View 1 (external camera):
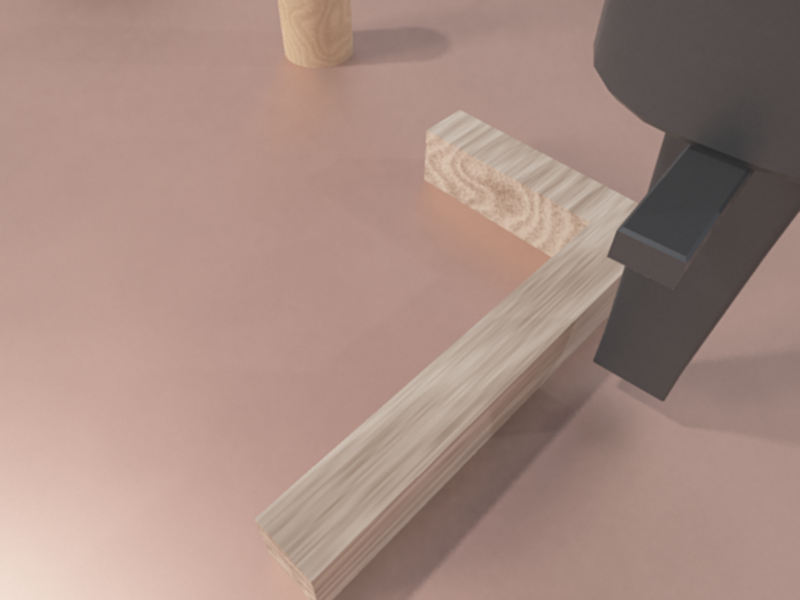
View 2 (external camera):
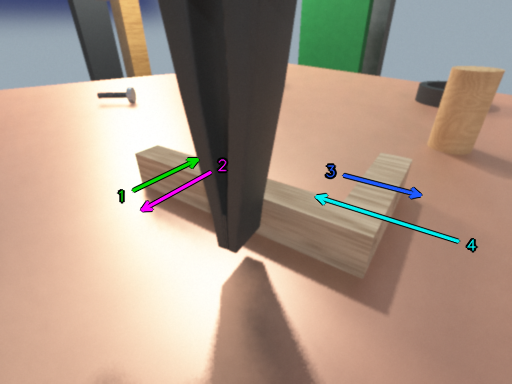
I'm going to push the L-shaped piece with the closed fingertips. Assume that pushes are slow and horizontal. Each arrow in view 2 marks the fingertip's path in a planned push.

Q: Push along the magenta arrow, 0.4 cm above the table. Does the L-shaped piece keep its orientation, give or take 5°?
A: No

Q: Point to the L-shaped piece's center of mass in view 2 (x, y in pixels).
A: [280, 195]
